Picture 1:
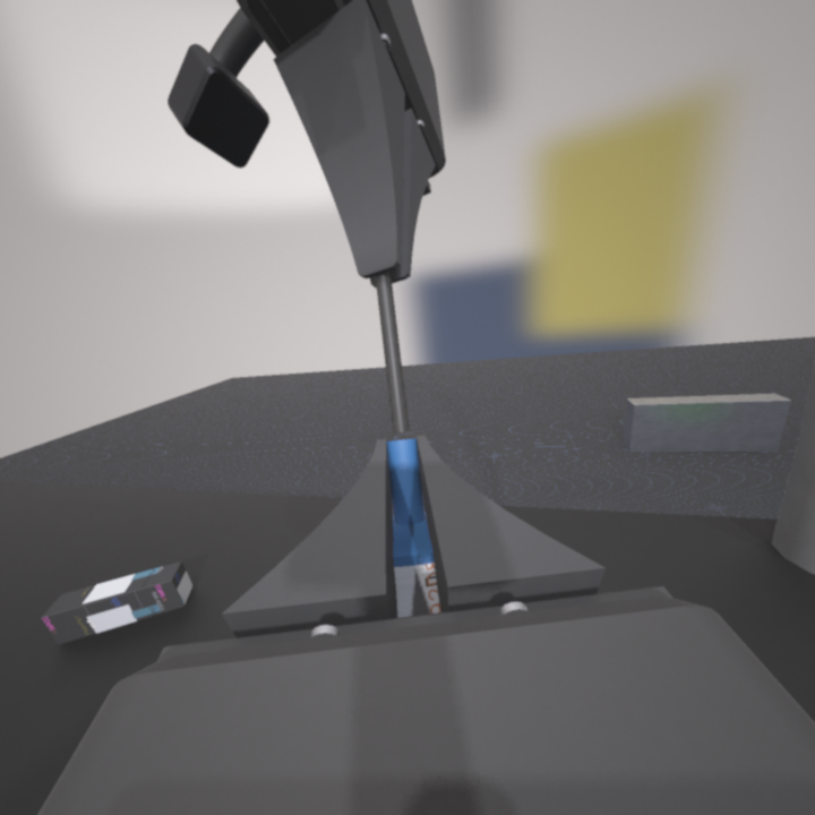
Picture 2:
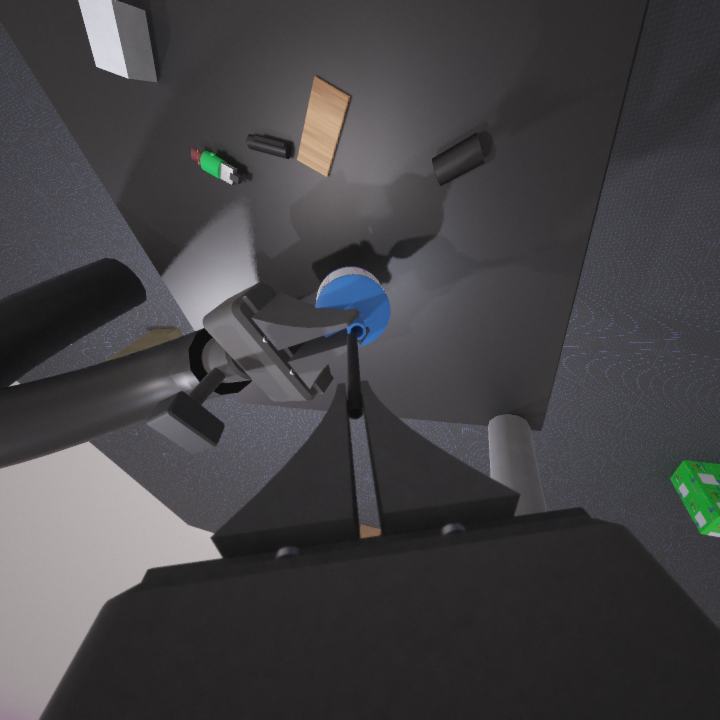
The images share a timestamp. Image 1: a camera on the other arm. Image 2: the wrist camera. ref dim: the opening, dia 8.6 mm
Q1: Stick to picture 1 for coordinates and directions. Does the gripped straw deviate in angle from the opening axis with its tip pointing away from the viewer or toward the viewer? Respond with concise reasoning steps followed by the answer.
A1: Tip at [401, 432]
50 mm back along its center line: [386, 305]
If it were straight, that would be at [388, 307]
The difference has a component of 2.5 px toward the viewer
At about 1.05 px/mm, that's 2.5 / 1.05 = 2.4 mm
Its back end leans asin(2.4 / 50) = 3° that way, so its tip points away from the viewer
So: away

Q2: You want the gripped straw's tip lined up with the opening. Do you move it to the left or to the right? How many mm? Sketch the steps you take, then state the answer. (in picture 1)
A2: Tip at [401, 432], opening at [401, 440]
Gap along the axis ≈ 3.0 mm
Pushed straight in, it lands at [402, 440]
Its miss has a component of 0.8 px to the right
Scale that way ≈ 2.57 px/mm
Offset = 0.8 / 2.57 = 0.3 mm
So: left, 0.3 mm

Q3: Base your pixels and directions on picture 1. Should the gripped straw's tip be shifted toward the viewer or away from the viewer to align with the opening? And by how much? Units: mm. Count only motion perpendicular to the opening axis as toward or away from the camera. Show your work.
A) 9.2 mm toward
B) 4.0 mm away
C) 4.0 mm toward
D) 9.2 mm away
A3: Picture 1: tip at [401, 432], opening at [401, 440]
Picture 2: tip at [352, 337], opening at [356, 331]
Let g be the gap along the axis, d the offset away from picture 1's camera, and s the offset to the right in picture 1
s ≈ 0.3 mm
In picture 1 it looks 3.0 mm out along the axis: 1.0 g = 3.0
In picture 2 it looks -3.7 mm across the axis (right is positive): 0.94 d + 0.33 s = -3.7
Solving: g = 3.0 mm, d = -4.0 mm
So: B

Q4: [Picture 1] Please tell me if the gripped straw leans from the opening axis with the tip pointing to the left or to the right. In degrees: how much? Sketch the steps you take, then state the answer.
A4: Tip at [401, 432]
50 mm back along its center line: [386, 305]
If it were straight, that would be at [388, 307]
The difference has a component of 1.8 px to the left
At about 2.52 px/mm, that's 1.8 / 2.52 = 0.7 mm
Its back end leans asin(0.7 / 50) = 1° that way, so its tip points to the right
So: right, 1°
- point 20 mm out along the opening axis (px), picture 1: [396, 390]
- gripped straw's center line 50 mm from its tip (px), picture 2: [353, 380]
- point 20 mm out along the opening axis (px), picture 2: [359, 345]
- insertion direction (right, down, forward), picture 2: [-0.09, -0.48, 0.87]
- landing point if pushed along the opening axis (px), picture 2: [351, 335]
